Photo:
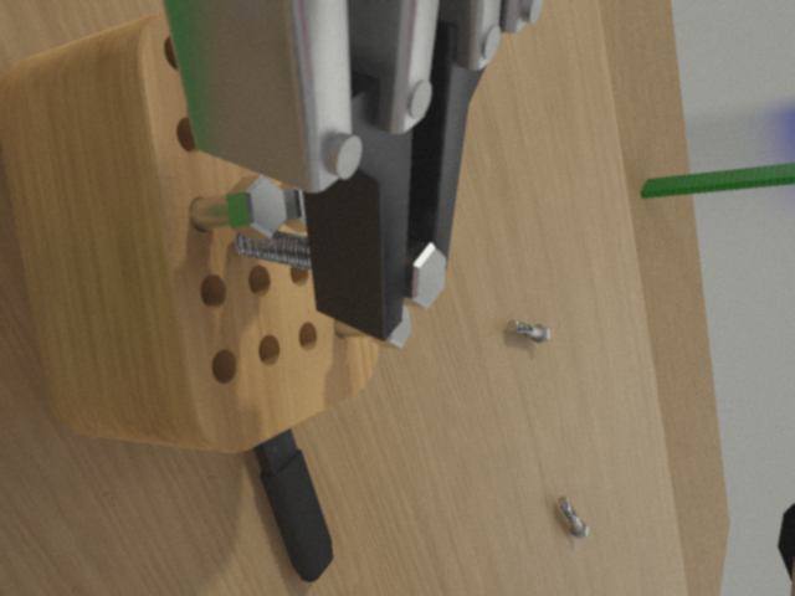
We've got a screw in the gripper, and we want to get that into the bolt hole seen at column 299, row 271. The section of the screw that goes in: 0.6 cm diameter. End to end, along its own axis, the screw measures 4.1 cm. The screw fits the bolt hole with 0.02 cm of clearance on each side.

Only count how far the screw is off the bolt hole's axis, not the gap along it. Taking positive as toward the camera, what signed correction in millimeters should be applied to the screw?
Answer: -17.4 mm

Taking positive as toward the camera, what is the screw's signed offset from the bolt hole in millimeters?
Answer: +17.4 mm

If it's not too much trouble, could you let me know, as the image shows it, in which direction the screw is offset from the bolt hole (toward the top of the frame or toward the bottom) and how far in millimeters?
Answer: Toward the top of the frame, 7.0 mm

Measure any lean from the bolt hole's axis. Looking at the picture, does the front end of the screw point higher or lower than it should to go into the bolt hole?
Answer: higher

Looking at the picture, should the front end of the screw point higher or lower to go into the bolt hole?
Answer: lower

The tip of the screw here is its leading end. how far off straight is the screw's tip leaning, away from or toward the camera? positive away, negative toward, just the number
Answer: +2°
